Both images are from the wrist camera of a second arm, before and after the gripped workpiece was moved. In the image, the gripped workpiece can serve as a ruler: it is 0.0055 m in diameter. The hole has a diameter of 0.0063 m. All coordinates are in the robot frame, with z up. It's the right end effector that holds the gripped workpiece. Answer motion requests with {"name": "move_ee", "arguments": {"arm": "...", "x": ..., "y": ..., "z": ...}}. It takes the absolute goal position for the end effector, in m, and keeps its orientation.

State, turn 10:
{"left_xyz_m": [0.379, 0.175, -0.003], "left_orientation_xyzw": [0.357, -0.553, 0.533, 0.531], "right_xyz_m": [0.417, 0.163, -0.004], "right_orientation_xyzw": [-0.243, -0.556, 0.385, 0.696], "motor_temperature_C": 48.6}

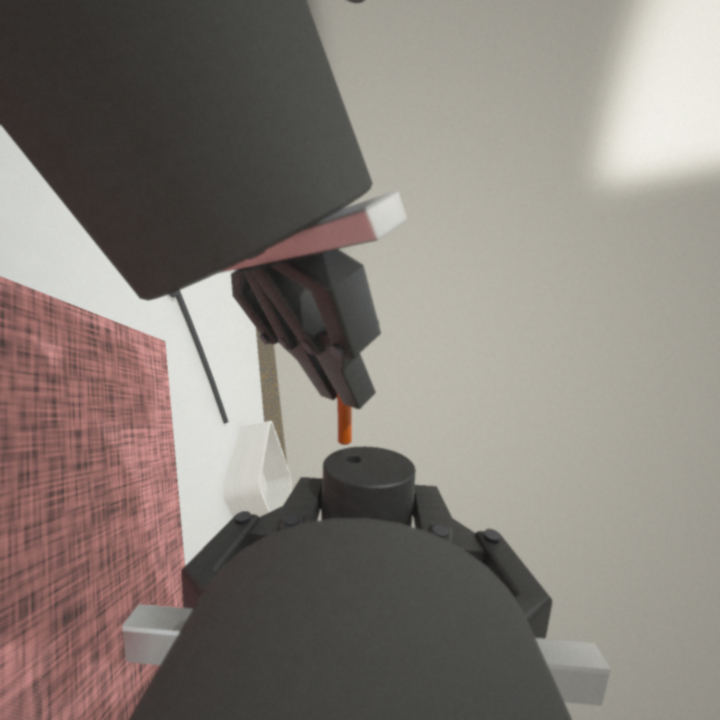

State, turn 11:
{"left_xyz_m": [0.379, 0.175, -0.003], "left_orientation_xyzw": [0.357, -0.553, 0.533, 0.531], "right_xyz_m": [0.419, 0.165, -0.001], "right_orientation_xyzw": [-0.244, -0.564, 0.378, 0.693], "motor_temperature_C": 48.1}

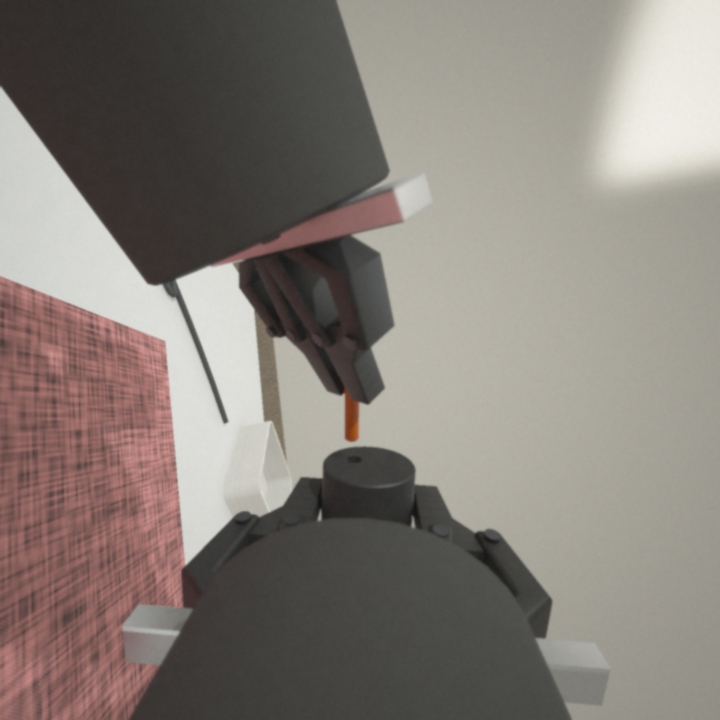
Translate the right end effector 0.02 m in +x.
{"name": "move_ee", "arguments": {"arm": "right", "x": 0.439, "y": 0.165, "z": -0.001}}
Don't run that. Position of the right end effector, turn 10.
[0.417, 0.163, -0.004]
